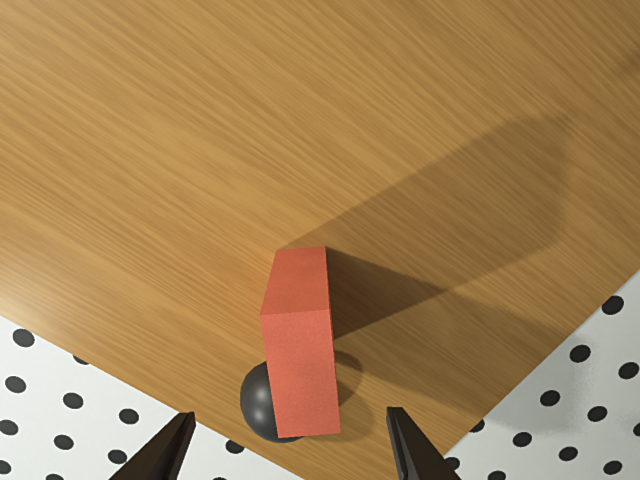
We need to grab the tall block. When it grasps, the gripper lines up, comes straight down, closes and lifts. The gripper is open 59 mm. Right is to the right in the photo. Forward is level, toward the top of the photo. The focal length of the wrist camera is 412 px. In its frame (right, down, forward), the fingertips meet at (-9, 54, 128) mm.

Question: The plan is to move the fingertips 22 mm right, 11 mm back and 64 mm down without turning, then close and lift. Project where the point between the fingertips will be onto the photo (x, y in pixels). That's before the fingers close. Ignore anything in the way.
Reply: (347, 333)

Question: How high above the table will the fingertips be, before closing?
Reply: 42 mm

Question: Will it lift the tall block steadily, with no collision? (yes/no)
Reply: no

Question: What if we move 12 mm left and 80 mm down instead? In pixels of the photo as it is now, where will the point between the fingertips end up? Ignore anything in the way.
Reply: (275, 297)

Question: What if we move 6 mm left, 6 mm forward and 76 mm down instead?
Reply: (287, 290)
